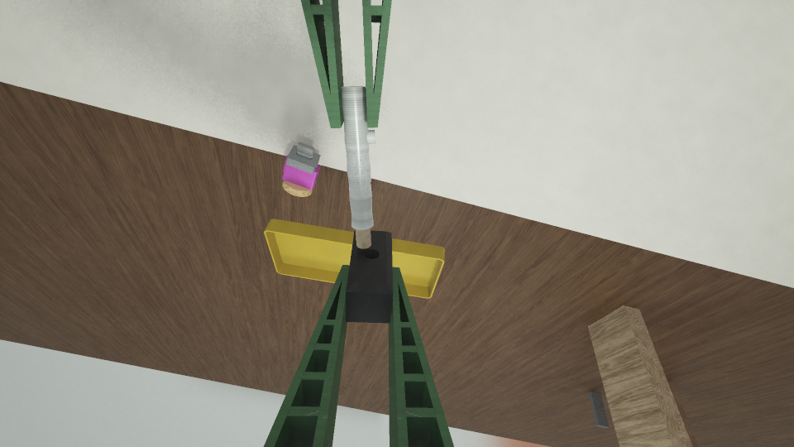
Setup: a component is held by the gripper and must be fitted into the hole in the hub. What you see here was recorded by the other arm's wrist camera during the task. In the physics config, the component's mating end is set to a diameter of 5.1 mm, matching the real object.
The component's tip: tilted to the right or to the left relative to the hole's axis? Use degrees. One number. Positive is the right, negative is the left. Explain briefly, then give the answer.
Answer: Tip at (364, 245)
50 mm back along its center line: (353, 91)
If it were straight, that would be at (369, 96)
The difference has a component of 17.2 px to the left
At about 3.66 px/mm, that's 17.2 / 3.66 = 4.7 mm
Its rear end leans asin(4.7 / 50) = 5° that way, so its tip points to the right
So: 5
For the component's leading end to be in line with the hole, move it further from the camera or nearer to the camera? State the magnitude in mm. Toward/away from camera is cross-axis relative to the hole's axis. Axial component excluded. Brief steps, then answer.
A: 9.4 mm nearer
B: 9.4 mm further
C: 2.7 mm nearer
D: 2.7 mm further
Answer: Tip at (364, 245), hole at (371, 253)
Gap along the axis ≈ 1.6 mm
Pushed straight in, it lands at (363, 248)
Its miss has a component of 4.8 px further from the camera
Scale that way ≈ 1.81 px/mm
Offset = 4.8 / 1.81 = 2.7 mm
So: C
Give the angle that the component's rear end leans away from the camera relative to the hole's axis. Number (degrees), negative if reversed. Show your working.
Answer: If it were straight, the component would be seen about 52° from end-on
It's seen about 61° from end-on
Its rear end leans 61 - 52 = 9° further from the camera, so its tip points nearer to the camera
So: 9
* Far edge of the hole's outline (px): (371, 249)
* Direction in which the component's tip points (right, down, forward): [0.01, 0.91, 0.42]
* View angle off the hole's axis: 51 deg
